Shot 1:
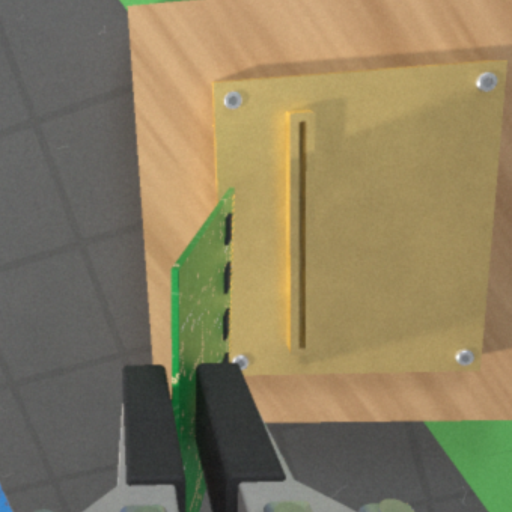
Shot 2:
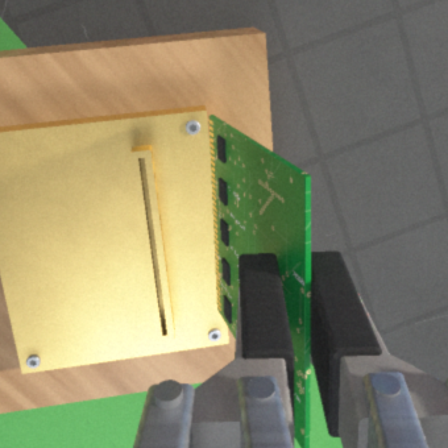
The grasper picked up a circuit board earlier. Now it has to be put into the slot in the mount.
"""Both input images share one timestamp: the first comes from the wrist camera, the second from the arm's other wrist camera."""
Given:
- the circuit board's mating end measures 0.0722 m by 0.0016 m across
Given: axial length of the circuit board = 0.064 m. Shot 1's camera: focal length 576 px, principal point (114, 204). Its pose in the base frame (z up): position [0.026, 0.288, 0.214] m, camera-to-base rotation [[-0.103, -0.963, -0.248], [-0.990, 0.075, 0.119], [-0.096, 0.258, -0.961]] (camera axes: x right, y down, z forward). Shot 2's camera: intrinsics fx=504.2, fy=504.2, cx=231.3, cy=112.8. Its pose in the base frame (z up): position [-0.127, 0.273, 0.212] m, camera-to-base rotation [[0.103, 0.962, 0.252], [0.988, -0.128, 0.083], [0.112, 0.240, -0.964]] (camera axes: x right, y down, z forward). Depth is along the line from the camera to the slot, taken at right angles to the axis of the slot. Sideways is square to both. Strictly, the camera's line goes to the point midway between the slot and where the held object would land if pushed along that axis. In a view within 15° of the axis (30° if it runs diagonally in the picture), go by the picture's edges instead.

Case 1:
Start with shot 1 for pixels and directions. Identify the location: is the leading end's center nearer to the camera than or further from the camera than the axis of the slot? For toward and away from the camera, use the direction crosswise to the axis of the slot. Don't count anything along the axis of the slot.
further
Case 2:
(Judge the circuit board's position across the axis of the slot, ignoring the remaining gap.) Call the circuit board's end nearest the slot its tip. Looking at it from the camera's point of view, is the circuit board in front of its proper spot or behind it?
behind
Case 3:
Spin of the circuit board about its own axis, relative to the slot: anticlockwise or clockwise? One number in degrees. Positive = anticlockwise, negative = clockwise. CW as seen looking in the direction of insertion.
-3
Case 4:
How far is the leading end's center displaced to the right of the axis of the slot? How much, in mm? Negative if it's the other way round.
-27.3
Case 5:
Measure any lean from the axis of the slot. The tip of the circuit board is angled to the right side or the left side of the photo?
It is angled to the right side.
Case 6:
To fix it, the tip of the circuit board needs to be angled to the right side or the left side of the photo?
It needs to be angled to the left side.
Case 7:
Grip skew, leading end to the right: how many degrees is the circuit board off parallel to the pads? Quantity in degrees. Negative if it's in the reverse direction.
+21
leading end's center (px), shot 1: (229, 304)
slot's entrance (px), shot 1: (302, 240)
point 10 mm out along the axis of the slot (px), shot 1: (309, 251)
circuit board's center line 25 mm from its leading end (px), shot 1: (213, 344)
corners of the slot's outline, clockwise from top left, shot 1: (298, 125), (306, 124), (305, 345), (298, 345)
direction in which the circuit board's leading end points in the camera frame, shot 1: [0.35, -0.26, 0.90]
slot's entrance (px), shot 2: (153, 251)
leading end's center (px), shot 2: (215, 216)
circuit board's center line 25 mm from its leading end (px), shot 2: (243, 249)
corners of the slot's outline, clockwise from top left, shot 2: (138, 161), (144, 160), (167, 333), (161, 334)
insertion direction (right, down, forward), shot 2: [-0.11, -0.24, 0.96]
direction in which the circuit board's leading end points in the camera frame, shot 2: [-0.36, -0.20, 0.91]
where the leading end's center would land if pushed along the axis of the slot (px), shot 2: (213, 204)
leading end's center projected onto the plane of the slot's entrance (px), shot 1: (226, 290)
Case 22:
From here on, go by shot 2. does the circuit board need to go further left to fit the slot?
yes
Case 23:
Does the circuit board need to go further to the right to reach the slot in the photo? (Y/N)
N
